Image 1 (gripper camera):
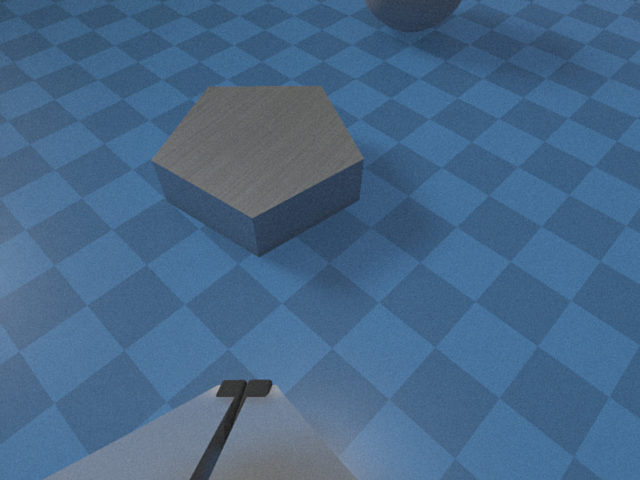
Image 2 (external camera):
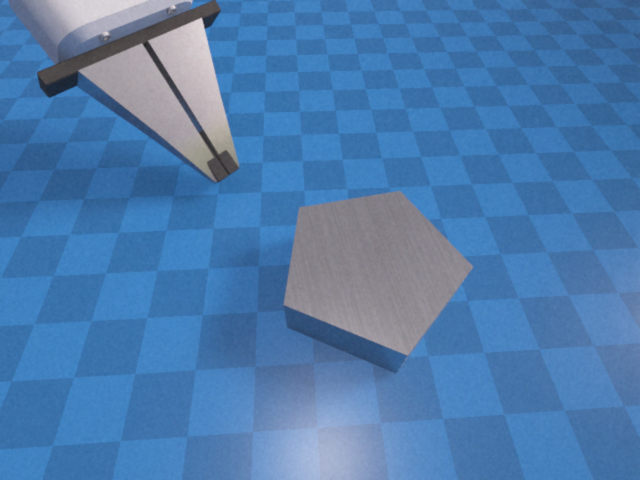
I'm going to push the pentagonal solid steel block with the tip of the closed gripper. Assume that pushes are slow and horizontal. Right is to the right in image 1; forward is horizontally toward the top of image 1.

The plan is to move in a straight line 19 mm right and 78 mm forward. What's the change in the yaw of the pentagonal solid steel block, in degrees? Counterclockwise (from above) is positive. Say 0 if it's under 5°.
12

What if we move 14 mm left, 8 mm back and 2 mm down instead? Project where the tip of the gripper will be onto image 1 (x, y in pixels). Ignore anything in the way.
[198, 421]

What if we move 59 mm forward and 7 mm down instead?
[264, 247]

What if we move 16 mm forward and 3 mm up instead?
[251, 337]

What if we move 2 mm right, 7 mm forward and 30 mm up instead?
[243, 322]
